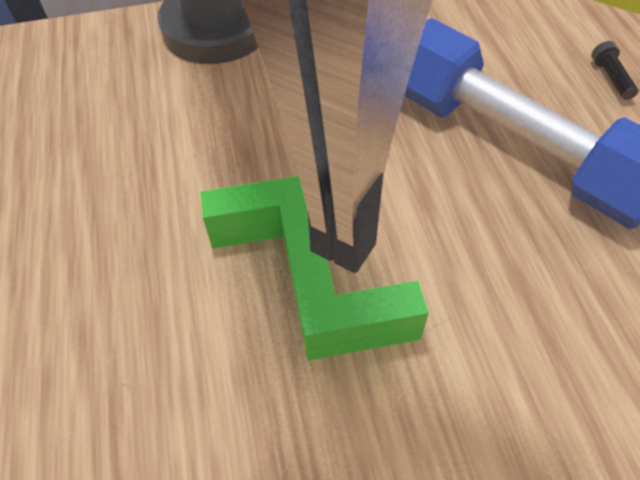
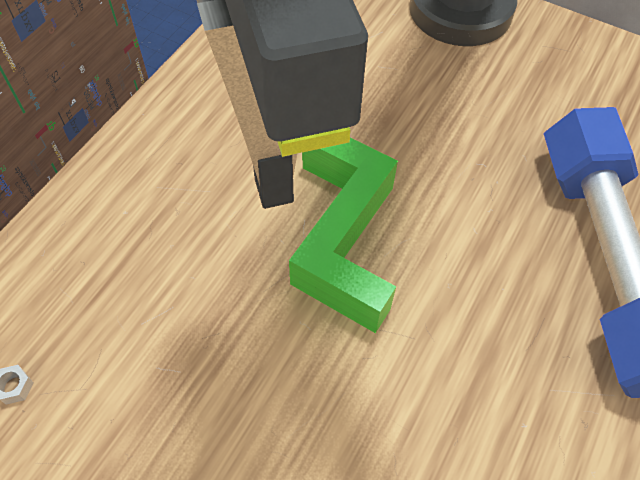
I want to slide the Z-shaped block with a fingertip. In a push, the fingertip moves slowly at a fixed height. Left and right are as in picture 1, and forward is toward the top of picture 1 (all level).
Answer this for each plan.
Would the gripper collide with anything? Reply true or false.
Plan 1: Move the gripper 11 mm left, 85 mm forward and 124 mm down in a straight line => true
